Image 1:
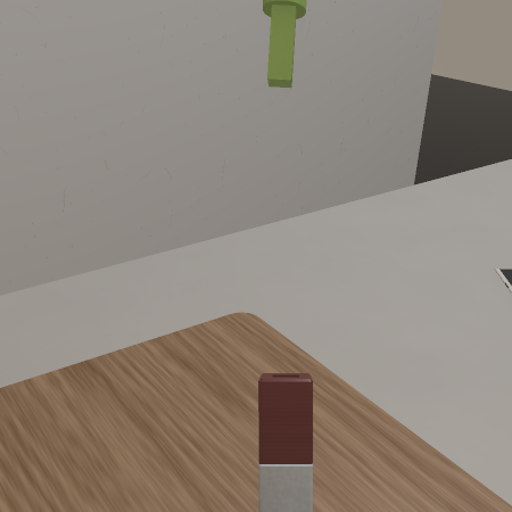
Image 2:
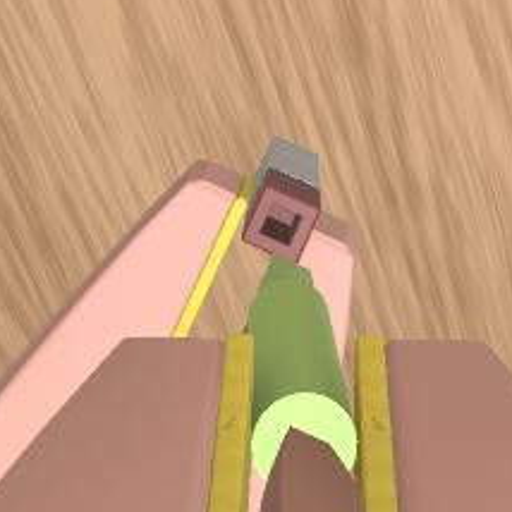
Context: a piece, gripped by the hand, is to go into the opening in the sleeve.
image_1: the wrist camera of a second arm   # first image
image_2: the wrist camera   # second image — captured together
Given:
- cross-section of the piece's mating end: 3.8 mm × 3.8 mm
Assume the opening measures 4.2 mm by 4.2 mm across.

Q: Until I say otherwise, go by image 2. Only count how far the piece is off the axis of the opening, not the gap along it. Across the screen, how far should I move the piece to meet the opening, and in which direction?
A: 1.3 mm to the left
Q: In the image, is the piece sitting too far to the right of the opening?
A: Yes
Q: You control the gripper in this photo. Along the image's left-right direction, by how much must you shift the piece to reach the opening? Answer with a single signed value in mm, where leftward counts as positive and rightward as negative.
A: +1.3 mm
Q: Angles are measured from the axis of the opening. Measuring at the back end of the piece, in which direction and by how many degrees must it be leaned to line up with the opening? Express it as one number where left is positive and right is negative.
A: +3°
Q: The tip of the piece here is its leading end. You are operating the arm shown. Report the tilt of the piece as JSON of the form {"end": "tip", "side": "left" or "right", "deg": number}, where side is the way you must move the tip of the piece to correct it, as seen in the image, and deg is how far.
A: {"end": "tip", "side": "right", "deg": 3}
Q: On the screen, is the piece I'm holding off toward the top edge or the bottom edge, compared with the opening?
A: top
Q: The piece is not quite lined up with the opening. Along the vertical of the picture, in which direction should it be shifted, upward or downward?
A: Downward
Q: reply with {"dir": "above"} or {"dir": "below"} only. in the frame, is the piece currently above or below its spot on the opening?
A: {"dir": "above"}
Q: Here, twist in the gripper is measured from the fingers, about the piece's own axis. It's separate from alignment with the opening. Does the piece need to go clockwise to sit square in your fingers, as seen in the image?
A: No
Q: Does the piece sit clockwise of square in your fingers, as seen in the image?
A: Yes
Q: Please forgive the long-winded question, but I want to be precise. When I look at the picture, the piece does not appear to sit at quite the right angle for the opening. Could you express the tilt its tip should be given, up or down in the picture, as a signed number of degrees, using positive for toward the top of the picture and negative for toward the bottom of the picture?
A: -2°
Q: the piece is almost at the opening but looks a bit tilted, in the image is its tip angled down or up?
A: its tip is angled up.
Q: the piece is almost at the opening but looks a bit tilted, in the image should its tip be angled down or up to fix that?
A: its tip should be angled down.
